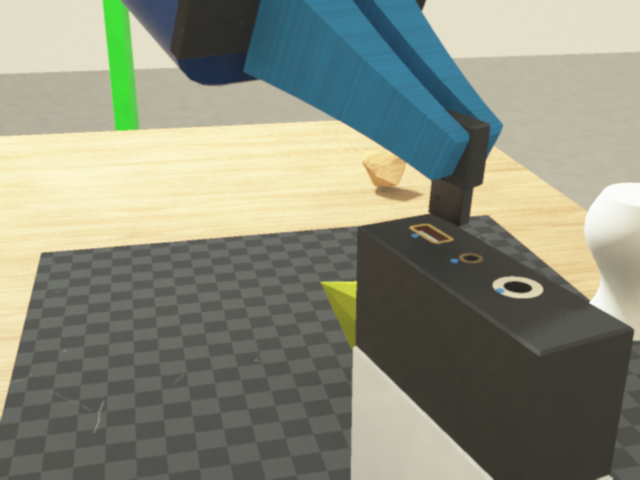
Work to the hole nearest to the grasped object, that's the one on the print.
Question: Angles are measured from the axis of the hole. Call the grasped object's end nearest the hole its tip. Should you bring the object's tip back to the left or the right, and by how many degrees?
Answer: The right, 3°
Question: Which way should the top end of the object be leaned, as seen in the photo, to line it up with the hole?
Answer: Left
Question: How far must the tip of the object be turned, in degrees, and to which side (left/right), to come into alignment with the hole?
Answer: 3 degrees, right
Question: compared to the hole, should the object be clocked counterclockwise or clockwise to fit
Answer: clockwise
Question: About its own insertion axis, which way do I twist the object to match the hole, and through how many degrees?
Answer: Clockwise, through 14 degrees.
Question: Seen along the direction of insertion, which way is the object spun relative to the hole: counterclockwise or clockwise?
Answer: It's spun counterclockwise.
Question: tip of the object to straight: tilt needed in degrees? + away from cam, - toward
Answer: -3°
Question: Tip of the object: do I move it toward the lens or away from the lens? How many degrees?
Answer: Toward the lens, 3°
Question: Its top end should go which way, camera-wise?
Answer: Away from the camera.
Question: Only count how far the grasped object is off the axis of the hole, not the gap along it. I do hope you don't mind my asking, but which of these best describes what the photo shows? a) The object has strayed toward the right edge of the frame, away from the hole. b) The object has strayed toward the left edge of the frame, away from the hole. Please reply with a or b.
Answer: a
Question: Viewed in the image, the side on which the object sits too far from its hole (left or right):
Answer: Right
